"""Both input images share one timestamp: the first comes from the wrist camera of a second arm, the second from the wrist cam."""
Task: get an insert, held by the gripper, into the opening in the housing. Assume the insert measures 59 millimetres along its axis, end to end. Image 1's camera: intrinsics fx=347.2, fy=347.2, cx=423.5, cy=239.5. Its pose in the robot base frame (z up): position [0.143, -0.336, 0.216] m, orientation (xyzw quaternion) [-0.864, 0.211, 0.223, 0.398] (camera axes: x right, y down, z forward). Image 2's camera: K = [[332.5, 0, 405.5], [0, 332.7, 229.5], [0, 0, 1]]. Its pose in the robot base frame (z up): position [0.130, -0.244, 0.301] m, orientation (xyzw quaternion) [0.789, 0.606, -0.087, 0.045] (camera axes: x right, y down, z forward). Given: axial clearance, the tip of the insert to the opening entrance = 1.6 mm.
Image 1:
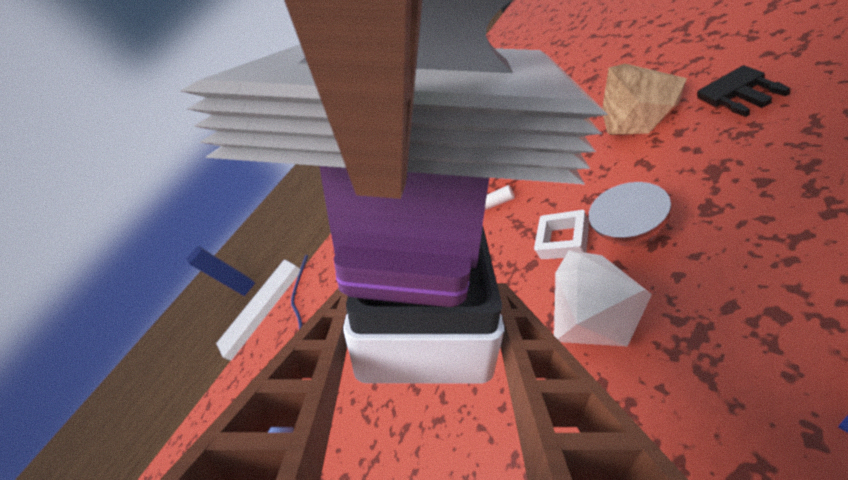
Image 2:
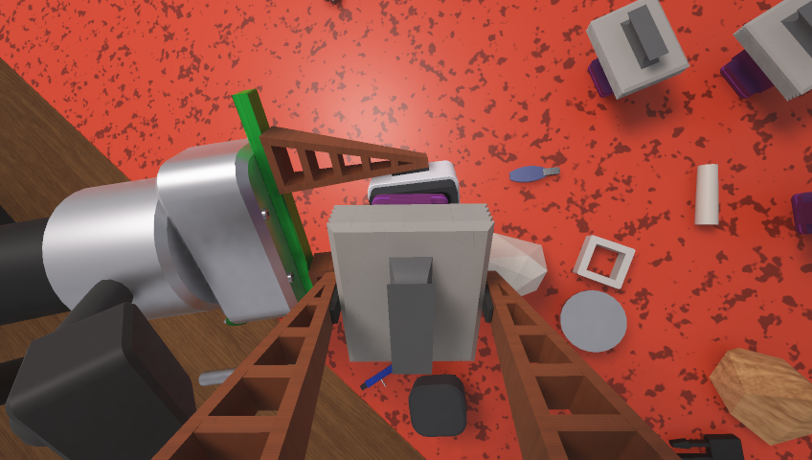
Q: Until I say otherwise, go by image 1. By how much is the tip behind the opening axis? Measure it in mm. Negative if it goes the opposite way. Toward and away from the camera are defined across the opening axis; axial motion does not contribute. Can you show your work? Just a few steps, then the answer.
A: Image 1: tip at (409,261), opening at (424,260)
Image 2: tip at (410,224), opening at (417,229)
Let g be the gap along the axis, d the offset away from image 1's camera, and s the offset to the right in image 1
s ≈ -3.9 mm
In image 1 it looks -0.4 mm out along the axis: 0.76 g + 0.65 d + 0.02 s = -0.4
In image 2 it looks -2.8 mm across the axis (right is positive): 0.99 d + 0.12 s = -2.8
Solving: g = 1.6 mm, d = -2.4 mm
Final answer: -2.4
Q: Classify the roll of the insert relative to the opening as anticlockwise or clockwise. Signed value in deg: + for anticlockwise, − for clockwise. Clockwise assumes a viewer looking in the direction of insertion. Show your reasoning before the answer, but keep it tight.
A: Across its tip, its midline runs from (356,257) to (464,266)
Matched to the opening, that would run from (354,261) to (463,262)
So it's rolled about 7° clockwise
Final answer: -7
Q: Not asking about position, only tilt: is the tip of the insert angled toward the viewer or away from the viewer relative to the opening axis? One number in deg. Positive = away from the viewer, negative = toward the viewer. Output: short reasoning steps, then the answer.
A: Tip at (409,261)
20 mm back along its center line: (409,195)
If it were straight, that would be at (407,195)
The difference has a component of 0.4 px away from the viewer
At about 2.19 px/mm, that's 0.4 / 2.19 = 0.2 mm
Its rear end leans asin(0.2 / 20) = 1° that way, so its tip points toward the viewer
Final answer: -1
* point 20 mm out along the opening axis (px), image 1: (424,196)
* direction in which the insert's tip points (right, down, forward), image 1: [-0.02, 0.80, 0.60]
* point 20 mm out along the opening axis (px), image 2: (417,256)
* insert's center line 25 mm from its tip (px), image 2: (410,259)
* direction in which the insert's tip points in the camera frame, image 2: [0.01, -0.53, 0.85]
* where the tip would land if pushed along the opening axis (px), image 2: (410,222)
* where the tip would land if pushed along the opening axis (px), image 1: (409,266)
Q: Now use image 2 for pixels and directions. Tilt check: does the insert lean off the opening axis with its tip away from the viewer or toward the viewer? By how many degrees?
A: 1° toward
